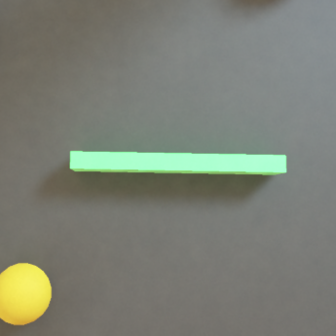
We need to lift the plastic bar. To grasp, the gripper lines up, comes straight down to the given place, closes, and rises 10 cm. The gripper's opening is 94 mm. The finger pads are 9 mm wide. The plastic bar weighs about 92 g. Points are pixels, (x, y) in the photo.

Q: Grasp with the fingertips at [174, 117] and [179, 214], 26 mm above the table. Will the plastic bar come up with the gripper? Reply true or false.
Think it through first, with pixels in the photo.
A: Way in: clear.
The fingers overlap it by 4 mm from their tips.
Width at the pads: 16 mm
Once gripped, the pads press on it head-on.
Weight: about 92 g
Center of mass: [176, 163], 2 mm horizontally from the middle of where it's gripped
The pads can hold that.
Answer: true
